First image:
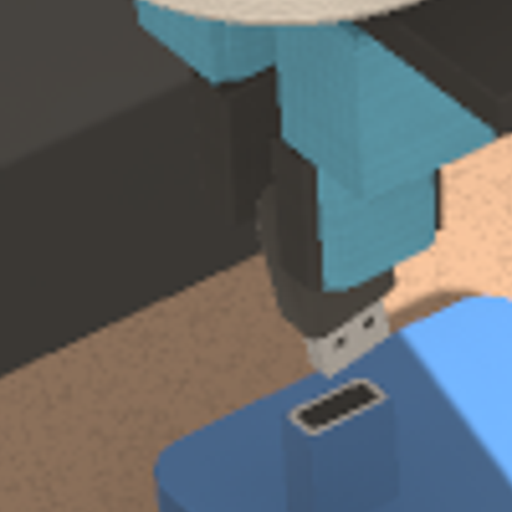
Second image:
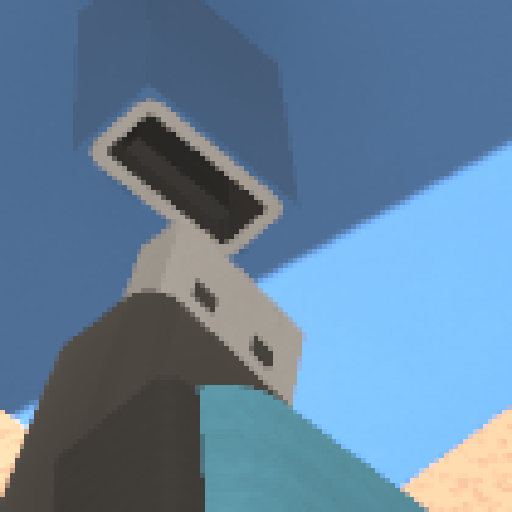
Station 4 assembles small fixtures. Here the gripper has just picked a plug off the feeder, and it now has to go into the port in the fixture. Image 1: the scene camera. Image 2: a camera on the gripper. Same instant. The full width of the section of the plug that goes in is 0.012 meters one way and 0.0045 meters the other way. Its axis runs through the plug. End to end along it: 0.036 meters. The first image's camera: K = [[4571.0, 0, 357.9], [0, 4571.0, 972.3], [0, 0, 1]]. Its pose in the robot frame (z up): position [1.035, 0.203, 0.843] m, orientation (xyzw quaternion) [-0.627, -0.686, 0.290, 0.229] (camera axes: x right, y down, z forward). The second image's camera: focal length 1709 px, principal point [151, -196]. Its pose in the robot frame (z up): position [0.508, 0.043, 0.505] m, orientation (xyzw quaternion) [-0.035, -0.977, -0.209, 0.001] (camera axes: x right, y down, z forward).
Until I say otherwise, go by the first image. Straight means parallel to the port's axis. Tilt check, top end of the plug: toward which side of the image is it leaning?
Left
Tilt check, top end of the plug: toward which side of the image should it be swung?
Right
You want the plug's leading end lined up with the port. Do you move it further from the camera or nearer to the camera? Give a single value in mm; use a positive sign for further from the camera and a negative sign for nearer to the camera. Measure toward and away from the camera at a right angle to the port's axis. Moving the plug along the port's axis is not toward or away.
-1.6
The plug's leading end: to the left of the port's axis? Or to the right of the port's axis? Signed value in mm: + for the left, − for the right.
-2.6
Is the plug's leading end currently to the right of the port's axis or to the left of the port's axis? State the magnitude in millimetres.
2.6 mm right
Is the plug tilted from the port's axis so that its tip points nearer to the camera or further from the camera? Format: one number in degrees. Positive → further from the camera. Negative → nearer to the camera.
11.2
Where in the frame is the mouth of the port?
[337, 406]
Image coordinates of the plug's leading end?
[351, 349]
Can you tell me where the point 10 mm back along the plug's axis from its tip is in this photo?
[340, 305]
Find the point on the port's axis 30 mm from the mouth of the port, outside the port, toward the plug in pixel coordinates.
[326, 246]
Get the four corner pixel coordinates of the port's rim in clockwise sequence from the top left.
[295, 414], [361, 381], [379, 397], [313, 430]
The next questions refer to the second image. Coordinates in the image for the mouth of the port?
[187, 179]
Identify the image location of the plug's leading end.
[223, 290]
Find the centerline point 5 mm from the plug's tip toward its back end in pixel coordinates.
[211, 335]
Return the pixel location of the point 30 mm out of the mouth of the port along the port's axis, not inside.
[206, 501]
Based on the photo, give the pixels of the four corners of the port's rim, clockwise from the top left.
[104, 151], [149, 111], [268, 207], [223, 245]
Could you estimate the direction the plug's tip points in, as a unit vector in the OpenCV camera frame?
[0.20, -0.33, 0.92]
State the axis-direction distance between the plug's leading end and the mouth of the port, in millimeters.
9.4
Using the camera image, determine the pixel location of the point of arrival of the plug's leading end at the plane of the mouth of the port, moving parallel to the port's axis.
[216, 204]
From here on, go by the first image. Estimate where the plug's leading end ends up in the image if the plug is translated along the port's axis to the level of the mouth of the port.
[354, 398]
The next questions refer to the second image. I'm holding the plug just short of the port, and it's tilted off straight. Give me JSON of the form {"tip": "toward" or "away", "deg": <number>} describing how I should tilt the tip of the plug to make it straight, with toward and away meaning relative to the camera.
{"tip": "toward", "deg": 5.1}
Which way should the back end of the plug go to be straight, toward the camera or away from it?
Away from the camera, by 5.1°.
